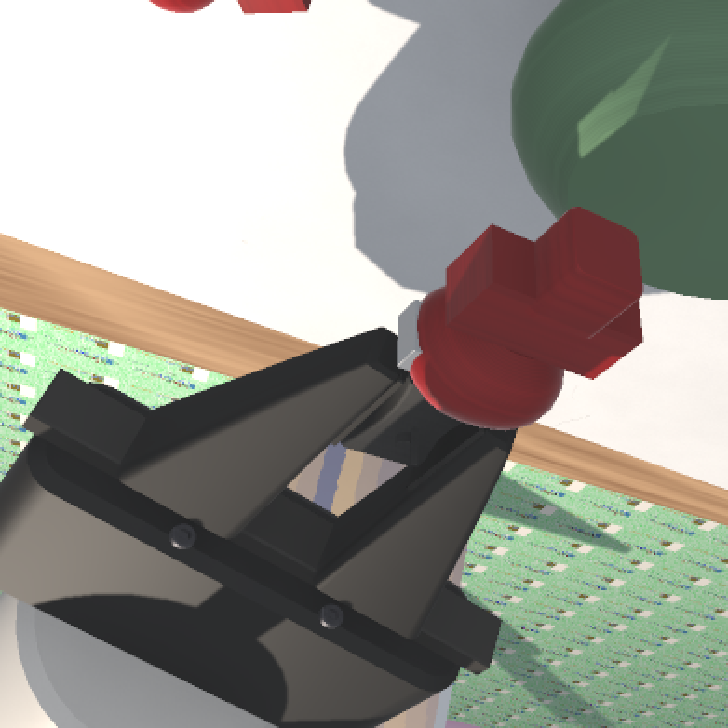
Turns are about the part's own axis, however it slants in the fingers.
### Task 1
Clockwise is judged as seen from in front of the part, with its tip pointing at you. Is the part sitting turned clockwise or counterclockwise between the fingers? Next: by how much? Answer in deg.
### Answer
counterclockwise, 17 deg
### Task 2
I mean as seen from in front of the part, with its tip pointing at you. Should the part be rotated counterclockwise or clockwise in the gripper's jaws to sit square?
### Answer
clockwise
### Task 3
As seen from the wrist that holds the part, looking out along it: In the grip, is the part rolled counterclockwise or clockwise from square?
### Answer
clockwise
